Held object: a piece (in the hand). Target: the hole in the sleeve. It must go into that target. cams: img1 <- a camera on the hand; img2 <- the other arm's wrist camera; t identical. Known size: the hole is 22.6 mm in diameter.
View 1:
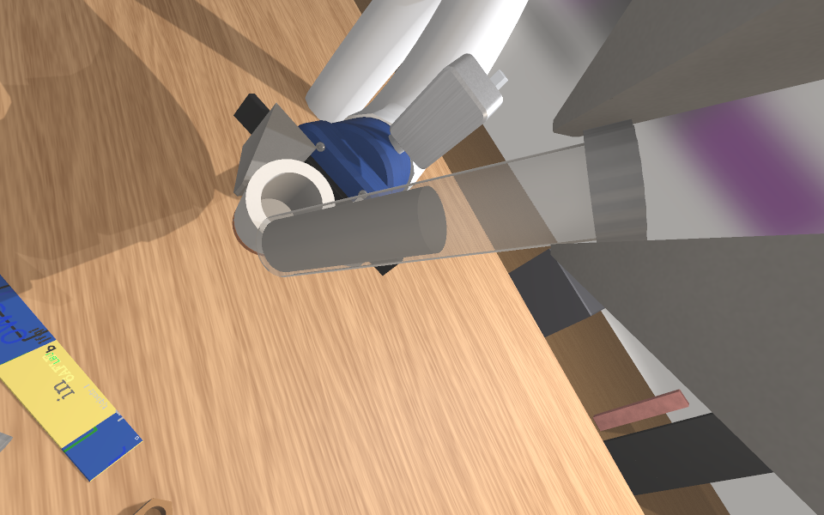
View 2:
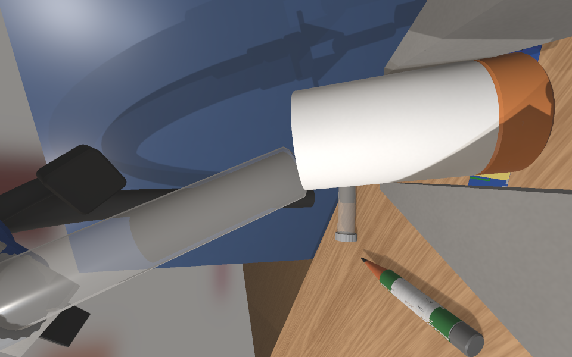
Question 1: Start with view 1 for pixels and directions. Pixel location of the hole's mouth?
(293, 202)
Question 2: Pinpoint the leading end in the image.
(280, 246)
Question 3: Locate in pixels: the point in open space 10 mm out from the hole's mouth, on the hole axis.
(299, 196)
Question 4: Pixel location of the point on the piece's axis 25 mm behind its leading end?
(336, 236)
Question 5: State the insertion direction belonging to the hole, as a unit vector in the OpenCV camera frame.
[-0.50, 0.07, 0.86]
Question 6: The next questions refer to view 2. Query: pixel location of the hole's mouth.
(301, 141)
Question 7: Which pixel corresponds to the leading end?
(294, 171)
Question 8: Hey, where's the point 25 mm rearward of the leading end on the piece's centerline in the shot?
(236, 196)
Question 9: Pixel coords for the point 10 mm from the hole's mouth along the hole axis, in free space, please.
(272, 145)
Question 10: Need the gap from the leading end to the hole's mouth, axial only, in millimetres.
6.2
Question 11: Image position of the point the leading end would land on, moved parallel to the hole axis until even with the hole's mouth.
(310, 169)
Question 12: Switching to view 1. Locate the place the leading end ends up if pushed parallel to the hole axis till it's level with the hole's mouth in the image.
(277, 247)
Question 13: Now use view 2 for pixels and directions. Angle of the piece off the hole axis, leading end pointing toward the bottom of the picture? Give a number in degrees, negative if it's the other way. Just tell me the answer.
-16
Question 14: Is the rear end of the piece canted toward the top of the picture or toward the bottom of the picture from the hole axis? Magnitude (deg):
16 degrees down
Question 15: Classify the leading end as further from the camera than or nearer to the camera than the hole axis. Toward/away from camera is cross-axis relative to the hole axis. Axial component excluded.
Further
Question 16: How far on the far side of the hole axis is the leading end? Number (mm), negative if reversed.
15.1
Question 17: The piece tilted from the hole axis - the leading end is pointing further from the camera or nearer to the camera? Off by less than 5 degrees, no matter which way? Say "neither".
Further
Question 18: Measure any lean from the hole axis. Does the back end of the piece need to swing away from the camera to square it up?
Yes
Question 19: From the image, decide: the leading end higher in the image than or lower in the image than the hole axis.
Lower
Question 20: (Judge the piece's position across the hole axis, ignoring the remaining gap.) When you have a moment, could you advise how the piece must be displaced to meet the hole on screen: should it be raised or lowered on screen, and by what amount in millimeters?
Raised, 10.4 mm
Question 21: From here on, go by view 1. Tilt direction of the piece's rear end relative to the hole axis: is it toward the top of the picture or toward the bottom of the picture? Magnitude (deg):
4 degrees up
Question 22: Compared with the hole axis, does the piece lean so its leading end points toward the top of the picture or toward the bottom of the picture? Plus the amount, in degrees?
4 degrees down
